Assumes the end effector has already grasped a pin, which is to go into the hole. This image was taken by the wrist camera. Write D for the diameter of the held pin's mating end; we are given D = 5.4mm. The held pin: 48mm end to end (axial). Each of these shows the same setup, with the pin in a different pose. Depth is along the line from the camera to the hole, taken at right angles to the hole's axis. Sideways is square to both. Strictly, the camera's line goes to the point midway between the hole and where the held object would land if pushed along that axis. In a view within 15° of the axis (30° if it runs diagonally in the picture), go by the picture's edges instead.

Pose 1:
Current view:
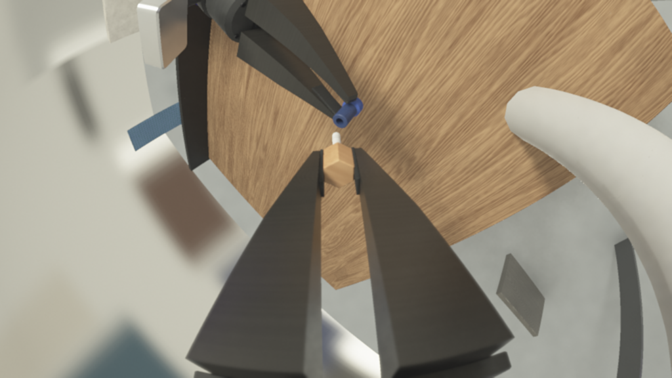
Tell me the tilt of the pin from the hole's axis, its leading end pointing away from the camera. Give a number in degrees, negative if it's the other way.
27
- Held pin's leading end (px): [336, 135]
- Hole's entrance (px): [339, 121]

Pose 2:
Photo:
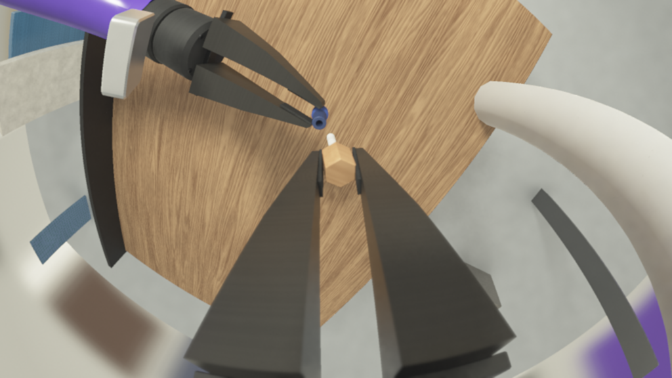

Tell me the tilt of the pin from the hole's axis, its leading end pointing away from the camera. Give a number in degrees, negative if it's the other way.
1
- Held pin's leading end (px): [330, 136]
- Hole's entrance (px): [319, 123]

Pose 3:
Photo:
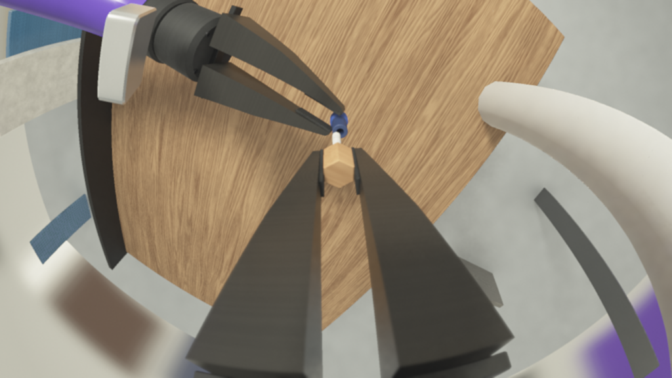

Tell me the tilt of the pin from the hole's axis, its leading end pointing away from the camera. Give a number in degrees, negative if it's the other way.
0
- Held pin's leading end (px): [336, 135]
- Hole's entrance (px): [340, 131]

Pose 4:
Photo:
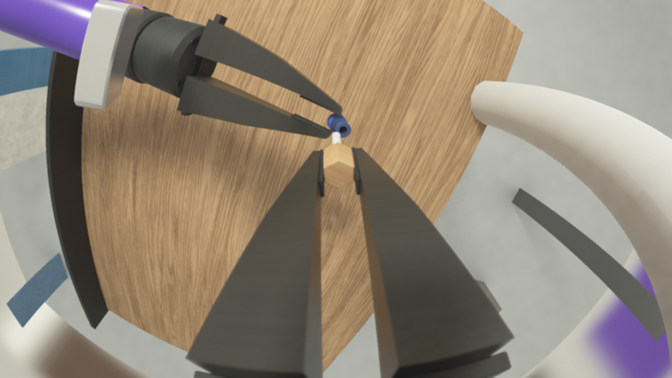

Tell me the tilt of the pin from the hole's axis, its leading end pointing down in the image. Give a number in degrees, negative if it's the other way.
-9
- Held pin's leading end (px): [336, 135]
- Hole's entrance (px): [343, 130]

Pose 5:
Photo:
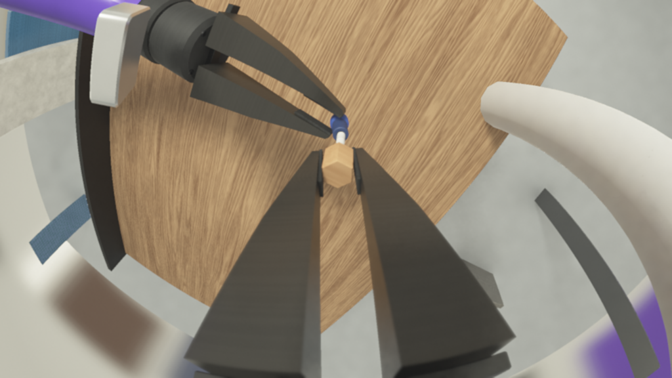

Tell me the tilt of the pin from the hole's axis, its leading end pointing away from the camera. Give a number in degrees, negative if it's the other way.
0
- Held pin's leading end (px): [341, 135]
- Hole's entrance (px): [340, 134]

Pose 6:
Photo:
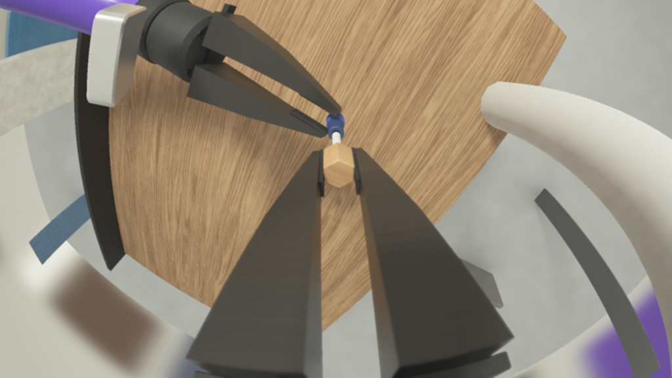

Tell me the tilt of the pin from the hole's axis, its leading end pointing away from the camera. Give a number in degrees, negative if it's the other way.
0
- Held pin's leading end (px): [336, 135]
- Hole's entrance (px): [336, 134]

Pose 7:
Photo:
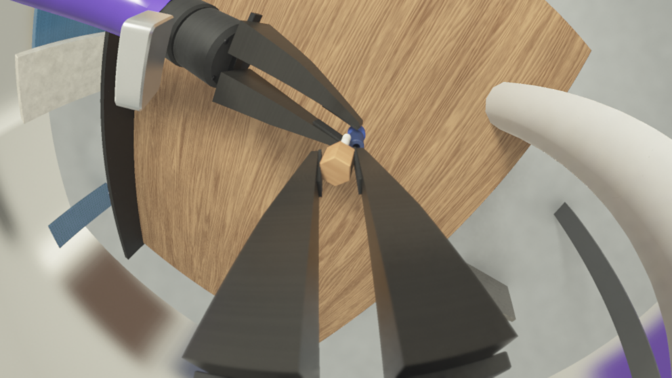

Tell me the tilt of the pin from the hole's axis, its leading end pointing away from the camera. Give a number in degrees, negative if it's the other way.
2
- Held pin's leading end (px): [346, 137]
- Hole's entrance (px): [356, 147]

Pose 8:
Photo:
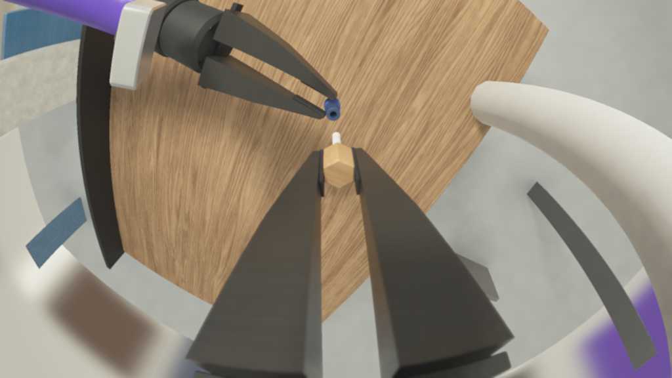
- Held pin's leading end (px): [336, 135]
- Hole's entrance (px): [333, 114]
